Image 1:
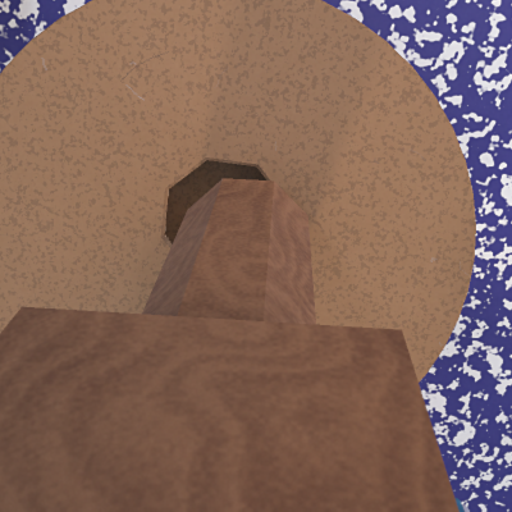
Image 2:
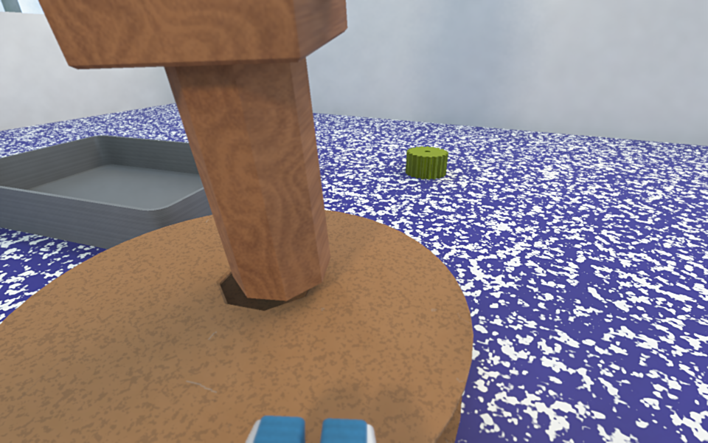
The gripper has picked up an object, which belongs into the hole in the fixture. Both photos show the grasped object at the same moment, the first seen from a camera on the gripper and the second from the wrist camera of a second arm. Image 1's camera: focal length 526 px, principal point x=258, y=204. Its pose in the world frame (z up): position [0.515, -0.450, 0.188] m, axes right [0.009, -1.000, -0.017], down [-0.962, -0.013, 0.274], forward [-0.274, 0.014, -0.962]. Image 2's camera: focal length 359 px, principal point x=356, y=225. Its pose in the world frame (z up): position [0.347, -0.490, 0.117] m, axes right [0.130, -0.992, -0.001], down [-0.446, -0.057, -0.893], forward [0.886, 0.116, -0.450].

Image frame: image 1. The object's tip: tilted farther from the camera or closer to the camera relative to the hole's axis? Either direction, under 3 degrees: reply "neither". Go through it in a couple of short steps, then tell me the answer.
Tip at x=246, y=235
50 mm back along its center line: x=229, y=339
If it were straight, that would be at x=238, y=313
The difference has a component of 28.4 px farther from the camera
At about 4.21 px/mm, that's 28.4 / 4.21 = 6.7 mm
Its back end leans asin(6.7 / 50) = 8° that way, so its tip points closer to the camera
Answer: closer

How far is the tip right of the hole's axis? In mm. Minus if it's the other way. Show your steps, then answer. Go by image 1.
Tip at x=246, y=235, hole at x=224, y=221
Gap along the axis ≈ 7.3 mm
Pushed straight in, it lands at x=247, y=227
Its miss has a component of 24.1 px right
Scale that way ≈ 3.18 px/mm
Offset = 24.1 / 3.18 = 7.6 mm
Answer: 7.6
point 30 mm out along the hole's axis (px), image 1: x=215, y=256
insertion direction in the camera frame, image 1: [0.02, -0.27, 0.96]
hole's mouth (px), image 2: x=268, y=277
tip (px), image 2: x=282, y=266
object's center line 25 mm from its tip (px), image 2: x=271, y=213
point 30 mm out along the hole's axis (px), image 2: x=260, y=211
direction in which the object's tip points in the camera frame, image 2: [0.06, 0.83, 0.56]
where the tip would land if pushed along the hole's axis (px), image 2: x=284, y=281

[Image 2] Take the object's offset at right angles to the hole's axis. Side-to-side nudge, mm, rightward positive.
-6.0 mm

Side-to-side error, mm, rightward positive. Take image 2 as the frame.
6.0 mm
